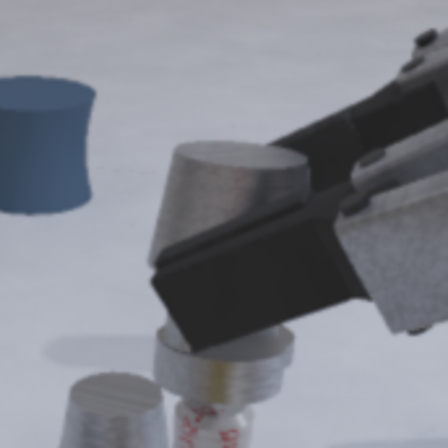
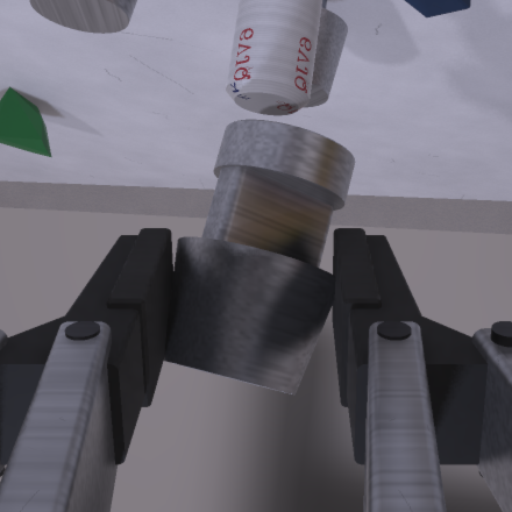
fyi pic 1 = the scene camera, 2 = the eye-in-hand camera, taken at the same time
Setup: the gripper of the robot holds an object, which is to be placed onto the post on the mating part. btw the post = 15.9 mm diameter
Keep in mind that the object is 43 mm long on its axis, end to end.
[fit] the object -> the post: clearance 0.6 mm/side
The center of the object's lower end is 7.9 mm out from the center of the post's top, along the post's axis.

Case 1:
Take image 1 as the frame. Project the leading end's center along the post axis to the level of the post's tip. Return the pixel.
(214, 417)

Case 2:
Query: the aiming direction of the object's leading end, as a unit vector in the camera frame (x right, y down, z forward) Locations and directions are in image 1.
[-0.07, 0.92, 0.38]

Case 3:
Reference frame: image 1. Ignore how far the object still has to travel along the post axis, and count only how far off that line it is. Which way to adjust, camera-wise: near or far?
Far.

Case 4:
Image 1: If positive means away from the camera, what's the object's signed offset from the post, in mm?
-5.8 mm

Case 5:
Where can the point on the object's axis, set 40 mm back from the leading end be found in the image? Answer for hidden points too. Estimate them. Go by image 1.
(238, 172)

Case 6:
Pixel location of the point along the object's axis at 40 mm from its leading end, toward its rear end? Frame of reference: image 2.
(233, 358)

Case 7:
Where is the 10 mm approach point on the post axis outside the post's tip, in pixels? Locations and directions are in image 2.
(259, 155)

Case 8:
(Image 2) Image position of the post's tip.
(266, 104)

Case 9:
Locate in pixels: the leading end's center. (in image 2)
(290, 145)

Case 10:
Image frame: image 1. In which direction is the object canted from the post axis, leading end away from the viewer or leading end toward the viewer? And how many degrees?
Toward, 7°

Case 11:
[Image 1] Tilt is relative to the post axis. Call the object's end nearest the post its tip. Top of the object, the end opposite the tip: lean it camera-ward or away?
Camera-ward

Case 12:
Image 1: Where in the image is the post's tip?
(214, 403)

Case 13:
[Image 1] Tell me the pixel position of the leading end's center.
(216, 381)

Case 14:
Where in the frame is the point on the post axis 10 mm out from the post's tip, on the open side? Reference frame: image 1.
(217, 357)

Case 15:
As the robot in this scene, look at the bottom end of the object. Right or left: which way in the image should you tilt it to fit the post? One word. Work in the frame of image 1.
right

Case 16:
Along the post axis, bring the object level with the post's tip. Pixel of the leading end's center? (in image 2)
(295, 105)

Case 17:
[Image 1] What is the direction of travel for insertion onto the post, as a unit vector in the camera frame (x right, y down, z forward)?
[-0.03, 0.88, 0.48]
